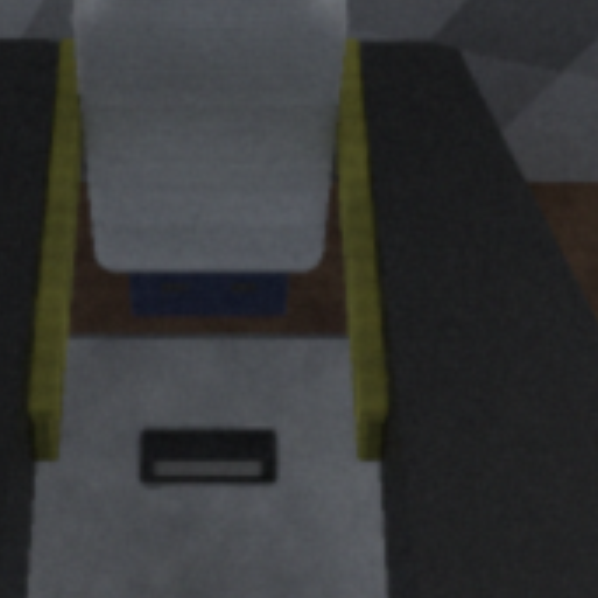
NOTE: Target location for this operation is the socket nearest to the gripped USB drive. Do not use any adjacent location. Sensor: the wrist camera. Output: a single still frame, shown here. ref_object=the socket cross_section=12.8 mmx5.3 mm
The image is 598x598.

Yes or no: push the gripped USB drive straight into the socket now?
Yes. It's lined up and straight, so slide it straight in.
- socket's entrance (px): (208, 456)
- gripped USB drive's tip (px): (208, 291)
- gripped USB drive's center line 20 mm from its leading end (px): (209, 172)
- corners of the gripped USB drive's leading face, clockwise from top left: (132, 264), (285, 264), (286, 318), (131, 318)
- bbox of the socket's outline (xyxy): [137, 428, 277, 484]
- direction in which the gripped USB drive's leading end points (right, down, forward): [-0.02, 0.58, 0.82]
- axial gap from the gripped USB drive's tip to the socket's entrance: 37 mm
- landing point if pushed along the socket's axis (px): (208, 456)
